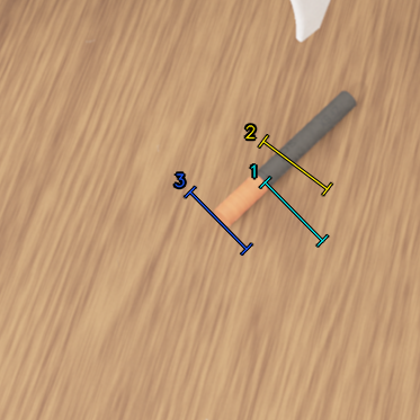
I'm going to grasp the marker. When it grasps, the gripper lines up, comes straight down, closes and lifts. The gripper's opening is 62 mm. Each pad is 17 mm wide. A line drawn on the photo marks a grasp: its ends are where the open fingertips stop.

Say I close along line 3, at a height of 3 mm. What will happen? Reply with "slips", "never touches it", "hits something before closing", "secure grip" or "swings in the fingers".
secure grip
